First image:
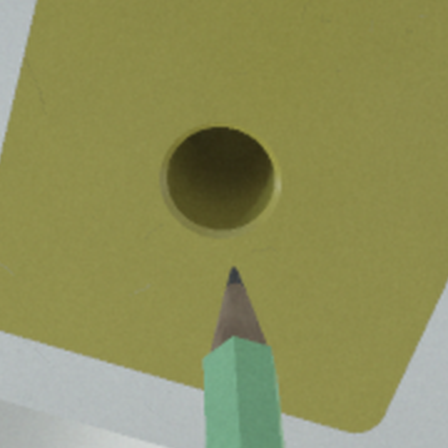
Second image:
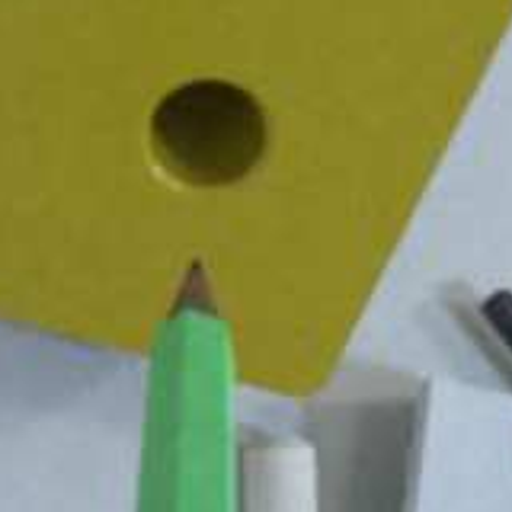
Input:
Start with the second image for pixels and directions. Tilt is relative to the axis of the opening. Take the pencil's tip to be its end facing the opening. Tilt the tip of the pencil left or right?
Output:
Left
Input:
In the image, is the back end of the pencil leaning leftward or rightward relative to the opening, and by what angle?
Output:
Leftward, 2°
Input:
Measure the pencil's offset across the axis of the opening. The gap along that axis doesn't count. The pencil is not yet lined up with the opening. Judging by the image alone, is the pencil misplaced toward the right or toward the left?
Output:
Toward the left
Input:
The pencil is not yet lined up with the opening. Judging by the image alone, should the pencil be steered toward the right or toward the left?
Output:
Toward the right
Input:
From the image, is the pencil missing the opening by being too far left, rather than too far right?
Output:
Yes
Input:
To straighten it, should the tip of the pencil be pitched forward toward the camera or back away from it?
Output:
The tip should be pitched forward toward the camera.
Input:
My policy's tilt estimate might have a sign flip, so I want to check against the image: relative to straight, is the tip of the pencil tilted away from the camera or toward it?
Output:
The tip is tilted away from the camera.
